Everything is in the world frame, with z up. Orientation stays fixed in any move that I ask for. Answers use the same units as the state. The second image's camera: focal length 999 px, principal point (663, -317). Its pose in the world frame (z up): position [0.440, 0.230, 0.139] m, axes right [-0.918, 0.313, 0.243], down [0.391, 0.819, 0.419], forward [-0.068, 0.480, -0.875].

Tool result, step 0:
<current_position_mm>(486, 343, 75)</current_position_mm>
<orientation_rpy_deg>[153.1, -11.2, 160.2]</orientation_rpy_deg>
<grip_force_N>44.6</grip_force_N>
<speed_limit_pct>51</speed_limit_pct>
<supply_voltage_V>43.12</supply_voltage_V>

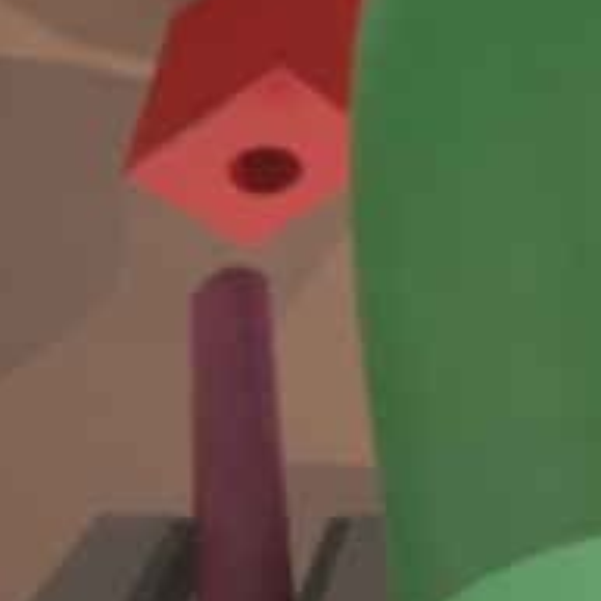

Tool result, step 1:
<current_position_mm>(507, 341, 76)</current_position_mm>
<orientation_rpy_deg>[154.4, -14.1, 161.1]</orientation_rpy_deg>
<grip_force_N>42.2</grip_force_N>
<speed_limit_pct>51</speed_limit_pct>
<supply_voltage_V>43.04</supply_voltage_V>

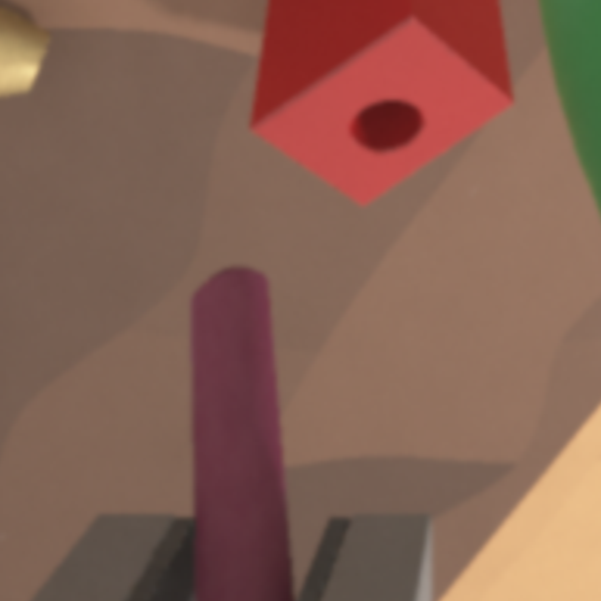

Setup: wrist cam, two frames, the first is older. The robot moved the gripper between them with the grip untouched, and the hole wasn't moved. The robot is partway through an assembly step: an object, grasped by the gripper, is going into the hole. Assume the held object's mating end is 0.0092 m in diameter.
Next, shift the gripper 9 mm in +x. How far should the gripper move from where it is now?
(9, 0, 0)
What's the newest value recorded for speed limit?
51%
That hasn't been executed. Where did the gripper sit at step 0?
(486, 343, 75)
